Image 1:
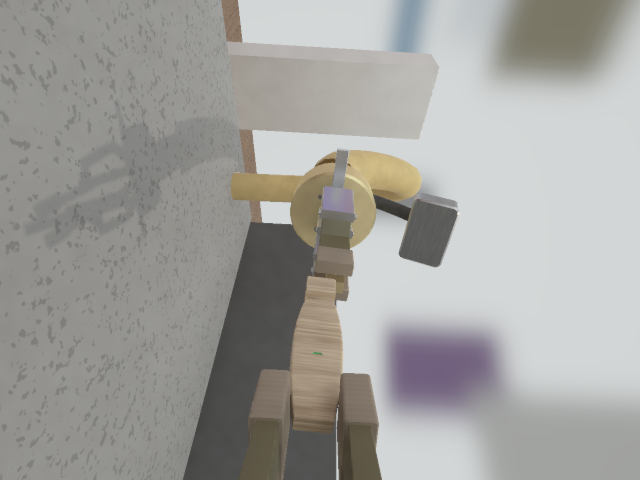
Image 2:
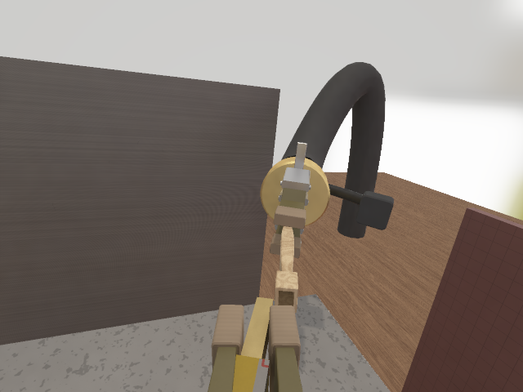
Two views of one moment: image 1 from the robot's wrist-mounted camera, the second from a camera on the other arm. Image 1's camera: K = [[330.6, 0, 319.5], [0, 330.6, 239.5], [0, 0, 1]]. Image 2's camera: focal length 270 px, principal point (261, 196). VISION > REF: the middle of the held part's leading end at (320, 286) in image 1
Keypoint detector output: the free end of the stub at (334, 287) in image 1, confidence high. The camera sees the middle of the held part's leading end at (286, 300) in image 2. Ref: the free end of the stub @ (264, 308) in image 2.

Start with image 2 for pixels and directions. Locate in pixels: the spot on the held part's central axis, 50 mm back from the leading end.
(286, 254)
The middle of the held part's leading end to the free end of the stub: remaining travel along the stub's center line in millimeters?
19.9 mm
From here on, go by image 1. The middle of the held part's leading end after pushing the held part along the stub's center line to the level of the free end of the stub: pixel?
(320, 272)
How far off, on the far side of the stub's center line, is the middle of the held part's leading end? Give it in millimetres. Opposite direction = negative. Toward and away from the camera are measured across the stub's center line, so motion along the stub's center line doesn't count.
-10.1
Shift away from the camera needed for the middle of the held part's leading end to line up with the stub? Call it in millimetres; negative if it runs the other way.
+10.1
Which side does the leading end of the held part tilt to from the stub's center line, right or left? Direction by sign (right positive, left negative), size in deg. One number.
+0.6
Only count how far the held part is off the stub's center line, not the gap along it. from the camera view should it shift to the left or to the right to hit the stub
to the right
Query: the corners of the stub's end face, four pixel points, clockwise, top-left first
(327, 280), (344, 283), (342, 293), (325, 291)
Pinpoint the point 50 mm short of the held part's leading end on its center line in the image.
(317, 345)
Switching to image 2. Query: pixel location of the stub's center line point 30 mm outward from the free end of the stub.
(273, 271)
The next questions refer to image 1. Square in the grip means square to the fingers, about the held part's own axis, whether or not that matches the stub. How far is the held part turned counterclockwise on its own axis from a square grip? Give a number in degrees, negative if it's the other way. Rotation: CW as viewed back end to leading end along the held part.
-4.5
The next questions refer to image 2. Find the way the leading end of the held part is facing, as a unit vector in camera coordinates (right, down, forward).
[-0.10, 0.29, -0.95]
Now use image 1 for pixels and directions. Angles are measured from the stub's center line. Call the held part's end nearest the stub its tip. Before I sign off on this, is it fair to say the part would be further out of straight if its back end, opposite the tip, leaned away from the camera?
Yes
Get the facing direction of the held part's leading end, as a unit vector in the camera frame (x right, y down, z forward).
[0.03, -0.37, 0.93]
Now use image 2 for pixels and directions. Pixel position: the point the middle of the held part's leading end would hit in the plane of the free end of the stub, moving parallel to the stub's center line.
(282, 328)
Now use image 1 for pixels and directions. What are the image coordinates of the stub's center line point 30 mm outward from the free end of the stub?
(336, 311)
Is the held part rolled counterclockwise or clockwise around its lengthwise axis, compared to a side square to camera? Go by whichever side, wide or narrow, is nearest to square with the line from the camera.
clockwise
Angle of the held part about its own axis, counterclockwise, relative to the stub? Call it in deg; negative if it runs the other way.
+0.6
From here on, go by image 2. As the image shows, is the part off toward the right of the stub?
Yes
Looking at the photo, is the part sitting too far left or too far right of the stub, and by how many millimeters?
Too far right, 9.7 mm
